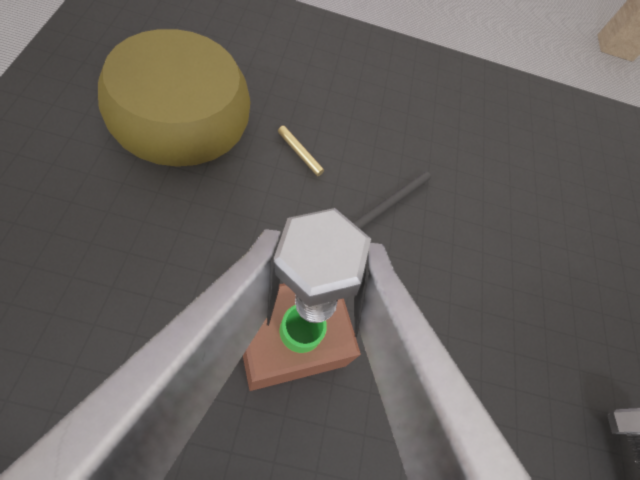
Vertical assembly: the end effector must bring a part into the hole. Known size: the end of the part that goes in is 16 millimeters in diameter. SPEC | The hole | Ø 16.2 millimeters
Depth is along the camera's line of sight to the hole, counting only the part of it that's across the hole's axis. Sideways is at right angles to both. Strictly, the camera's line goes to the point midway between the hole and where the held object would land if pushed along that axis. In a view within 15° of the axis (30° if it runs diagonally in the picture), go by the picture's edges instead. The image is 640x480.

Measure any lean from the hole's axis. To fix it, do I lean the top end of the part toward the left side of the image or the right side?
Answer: Right side
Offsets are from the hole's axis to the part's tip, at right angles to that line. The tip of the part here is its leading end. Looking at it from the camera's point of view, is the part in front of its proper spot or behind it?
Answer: behind
